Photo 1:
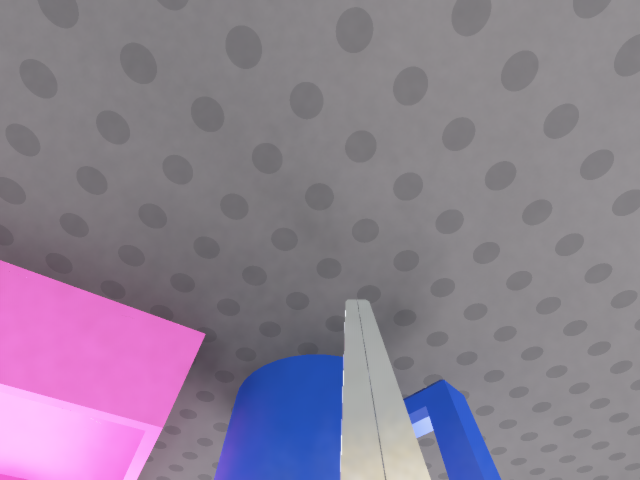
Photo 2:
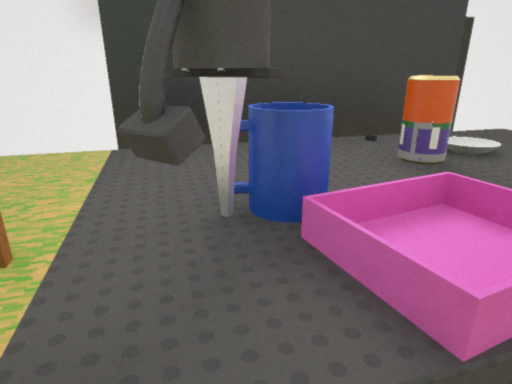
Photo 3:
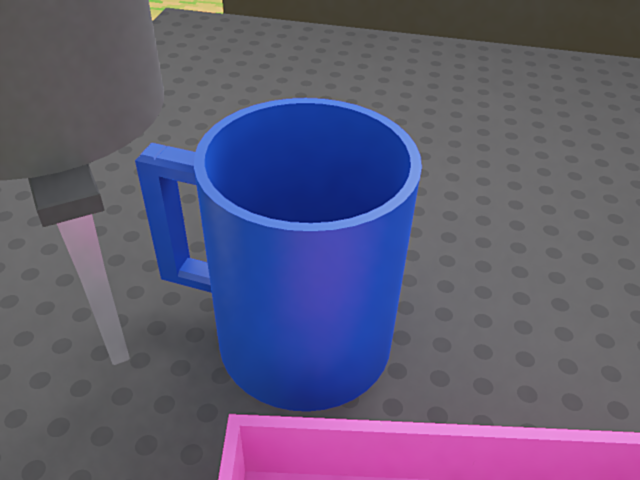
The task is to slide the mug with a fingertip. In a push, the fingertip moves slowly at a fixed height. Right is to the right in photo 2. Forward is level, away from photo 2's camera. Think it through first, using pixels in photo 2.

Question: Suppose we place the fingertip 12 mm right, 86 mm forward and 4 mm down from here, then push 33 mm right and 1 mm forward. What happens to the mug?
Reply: Center of mass: (282, 165)
Path: (244, 186) to (275, 186)
Looking along the push, its line passes 33 mm left of the center of mass.
Pushing on the left turns it clockwise.
Answer: It slides, and turns clockwise by about 30° (seen from above).
